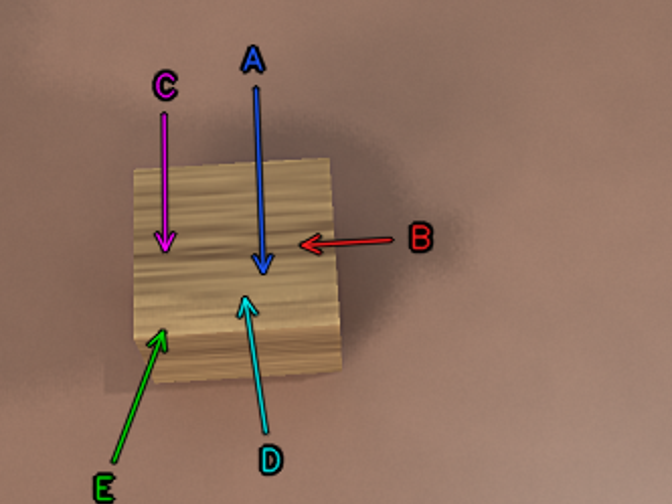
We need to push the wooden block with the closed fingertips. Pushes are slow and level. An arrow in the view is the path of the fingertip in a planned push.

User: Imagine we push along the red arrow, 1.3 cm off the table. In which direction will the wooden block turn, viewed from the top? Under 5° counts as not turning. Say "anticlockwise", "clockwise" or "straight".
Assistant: anticlockwise
